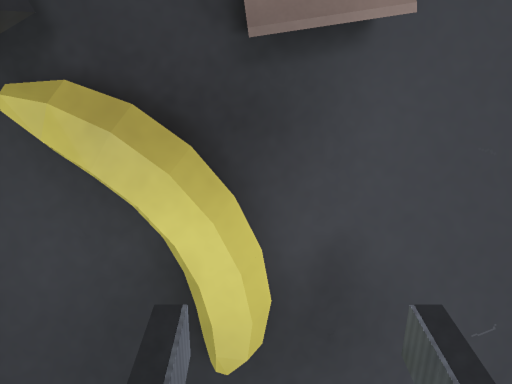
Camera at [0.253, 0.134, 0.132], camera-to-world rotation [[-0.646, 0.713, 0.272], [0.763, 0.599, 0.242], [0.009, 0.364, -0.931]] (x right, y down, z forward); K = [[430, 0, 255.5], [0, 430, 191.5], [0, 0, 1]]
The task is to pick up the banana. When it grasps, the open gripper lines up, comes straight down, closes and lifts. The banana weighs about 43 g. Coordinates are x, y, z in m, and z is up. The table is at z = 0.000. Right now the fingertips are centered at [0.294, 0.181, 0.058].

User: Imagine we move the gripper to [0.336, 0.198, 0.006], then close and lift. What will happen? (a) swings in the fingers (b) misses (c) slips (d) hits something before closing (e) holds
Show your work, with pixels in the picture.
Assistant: Open fingertips: [175, 334] and [302, 334]
Their height above the table: 0.006 m
Way in: clear.
The fingers overlap it by 0.014 m from their tips.
Width at the pads: 0.022 m
Once gripped, the pads press on it about 10° from head-on.
Weight: about 43 g
Center of mass: [180, 226], 0.048 m horizontally from the middle of where it's gripped
The pads can hold that.
Answer: e

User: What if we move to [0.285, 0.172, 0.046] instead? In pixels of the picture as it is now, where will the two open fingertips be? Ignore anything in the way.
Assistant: [191, 253] and [391, 253]

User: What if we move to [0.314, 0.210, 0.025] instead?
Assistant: [238, 350] and [384, 350]

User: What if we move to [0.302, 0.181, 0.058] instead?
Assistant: [164, 355] and [375, 355]

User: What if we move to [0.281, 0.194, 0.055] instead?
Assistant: [276, 317] and [486, 318]

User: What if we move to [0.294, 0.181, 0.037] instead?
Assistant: [200, 276] and [378, 276]
